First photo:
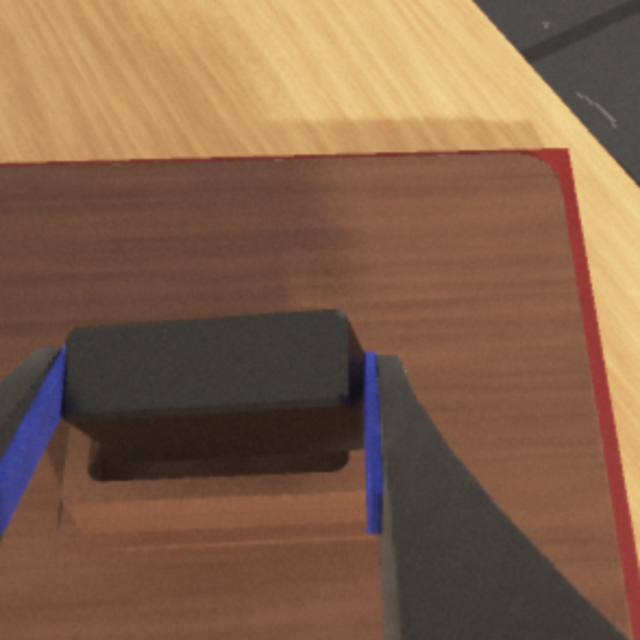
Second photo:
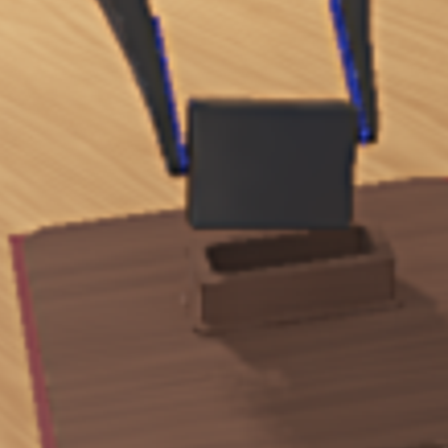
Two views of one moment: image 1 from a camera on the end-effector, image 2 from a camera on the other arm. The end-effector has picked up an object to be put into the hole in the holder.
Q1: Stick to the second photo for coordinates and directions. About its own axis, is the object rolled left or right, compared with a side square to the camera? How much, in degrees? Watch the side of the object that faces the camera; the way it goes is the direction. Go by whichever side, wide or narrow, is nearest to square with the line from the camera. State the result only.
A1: Right, 10°
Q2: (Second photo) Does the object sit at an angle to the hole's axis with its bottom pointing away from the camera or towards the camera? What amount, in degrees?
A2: Towards, 16°
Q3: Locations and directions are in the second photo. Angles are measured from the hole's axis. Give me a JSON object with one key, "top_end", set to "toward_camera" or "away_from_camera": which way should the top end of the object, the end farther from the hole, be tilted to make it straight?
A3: {"top_end": "toward_camera"}
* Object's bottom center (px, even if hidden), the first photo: (250, 414)
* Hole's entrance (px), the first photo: (220, 433)
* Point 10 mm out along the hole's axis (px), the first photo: (211, 393)
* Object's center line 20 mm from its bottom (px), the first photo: (207, 368)
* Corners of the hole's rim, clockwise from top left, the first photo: (96, 396), (348, 386), (349, 471), (85, 482)
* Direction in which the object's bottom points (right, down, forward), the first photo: [0.08, 0.38, 0.92]
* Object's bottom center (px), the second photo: (267, 225)
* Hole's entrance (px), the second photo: (290, 249)
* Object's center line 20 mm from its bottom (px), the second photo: (272, 113)
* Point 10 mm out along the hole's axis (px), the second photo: (289, 199)
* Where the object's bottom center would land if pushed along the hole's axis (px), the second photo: (268, 250)
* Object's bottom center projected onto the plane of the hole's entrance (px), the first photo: (254, 435)
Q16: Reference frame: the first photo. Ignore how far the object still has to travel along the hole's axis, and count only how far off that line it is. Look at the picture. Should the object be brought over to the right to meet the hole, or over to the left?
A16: left
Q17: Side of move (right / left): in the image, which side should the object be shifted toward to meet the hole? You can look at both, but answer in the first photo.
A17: Left
